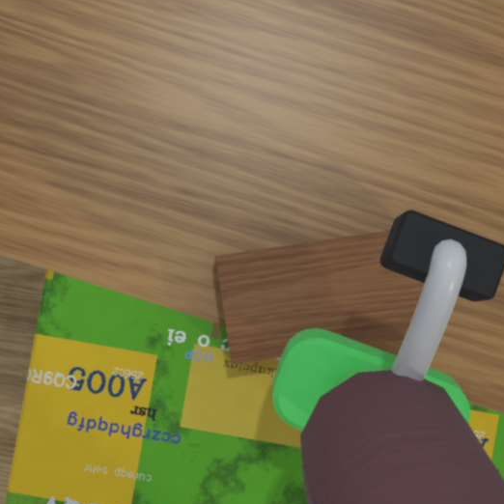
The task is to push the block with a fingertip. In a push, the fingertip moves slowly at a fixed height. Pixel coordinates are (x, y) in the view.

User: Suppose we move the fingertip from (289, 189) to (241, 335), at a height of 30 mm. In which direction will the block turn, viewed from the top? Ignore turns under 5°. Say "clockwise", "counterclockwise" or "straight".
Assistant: counterclockwise

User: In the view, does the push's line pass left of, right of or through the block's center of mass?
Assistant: Left of it
